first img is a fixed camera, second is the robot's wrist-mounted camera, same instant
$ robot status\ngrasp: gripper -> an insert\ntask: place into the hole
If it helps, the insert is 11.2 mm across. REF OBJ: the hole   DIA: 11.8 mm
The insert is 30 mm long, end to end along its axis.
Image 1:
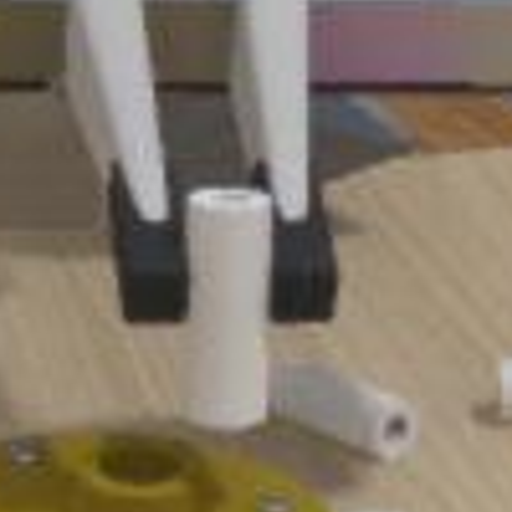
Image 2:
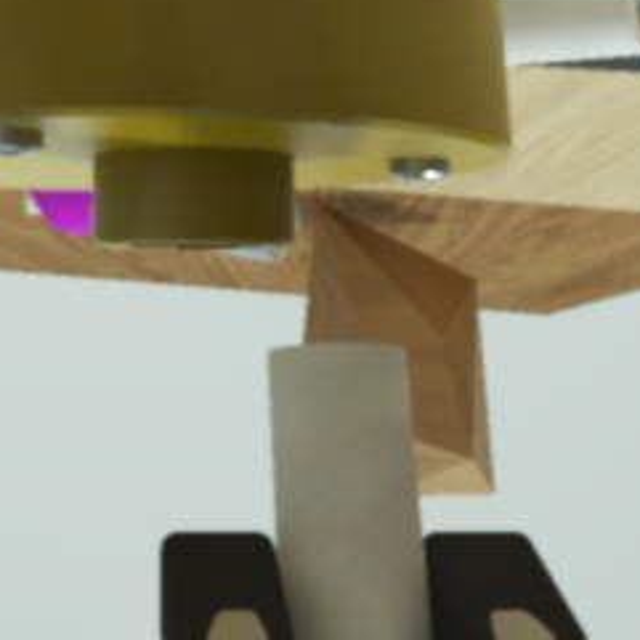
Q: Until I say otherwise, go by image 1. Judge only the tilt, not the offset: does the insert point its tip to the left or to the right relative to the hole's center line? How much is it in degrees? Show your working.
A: Tip at [224, 415]
30 mm back along its center line: [230, 197]
If it were straight, that would be at [233, 207]
The difference has a component of 2.6 px to the left
At about 7.6 px/mm, that's 2.6 / 7.6 = 0.3 mm
Its rear end leans asin(0.3 / 30) = 1° that way, so its tip points to the right
Answer: 1° right
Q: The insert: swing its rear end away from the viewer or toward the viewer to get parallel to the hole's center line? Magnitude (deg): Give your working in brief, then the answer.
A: Tip at [224, 415]
30 mm back along its center line: [230, 197]
If it were straight, that would be at [233, 207]
The difference has a component of 11.6 px away from the viewer
At about 2.64 px/mm, that's 11.6 / 2.64 = 4.4 mm
Its rear end leans asin(4.4 / 30) = 8° that way, so its tip points toward the viewer
Answer: 8° toward
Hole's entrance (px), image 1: [138, 466]
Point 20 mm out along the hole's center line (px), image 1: [141, 332]
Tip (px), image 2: [335, 351]
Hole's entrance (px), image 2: [193, 246]
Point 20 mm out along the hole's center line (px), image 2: [196, 516]
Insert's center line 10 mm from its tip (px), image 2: [345, 488]
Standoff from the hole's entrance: 8.0 mm
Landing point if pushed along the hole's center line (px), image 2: [331, 248]
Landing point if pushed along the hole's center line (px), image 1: [222, 467]
